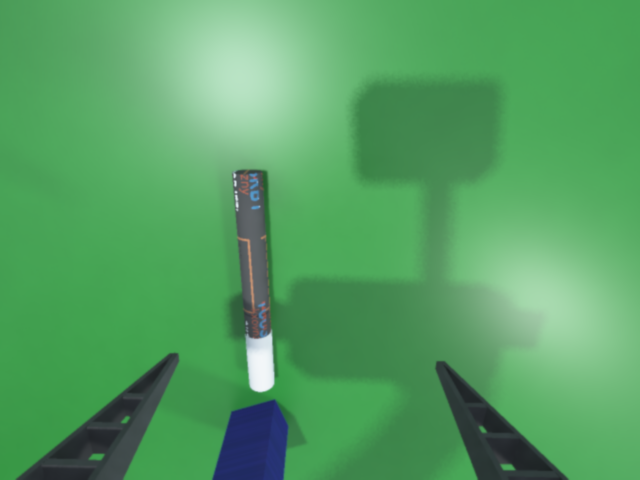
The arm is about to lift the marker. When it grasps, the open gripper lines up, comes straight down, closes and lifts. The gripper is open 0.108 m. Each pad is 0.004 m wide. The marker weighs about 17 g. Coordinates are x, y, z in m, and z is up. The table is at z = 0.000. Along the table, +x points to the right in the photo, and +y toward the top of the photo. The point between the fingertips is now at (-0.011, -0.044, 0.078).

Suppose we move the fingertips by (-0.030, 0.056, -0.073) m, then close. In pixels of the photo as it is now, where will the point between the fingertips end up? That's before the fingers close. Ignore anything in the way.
(255, 191)

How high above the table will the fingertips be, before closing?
0.005 m

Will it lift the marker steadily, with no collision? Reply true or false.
true
